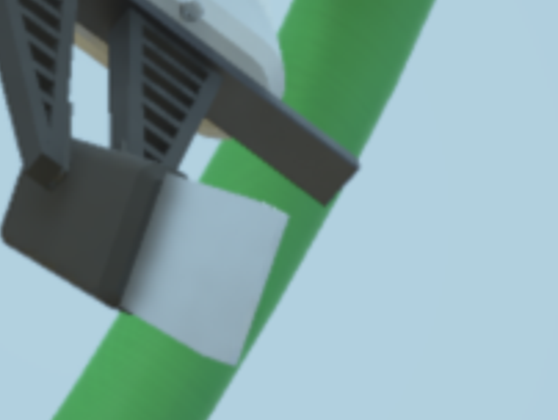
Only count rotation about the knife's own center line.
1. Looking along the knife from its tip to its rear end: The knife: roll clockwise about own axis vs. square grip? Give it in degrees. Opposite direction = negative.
-16
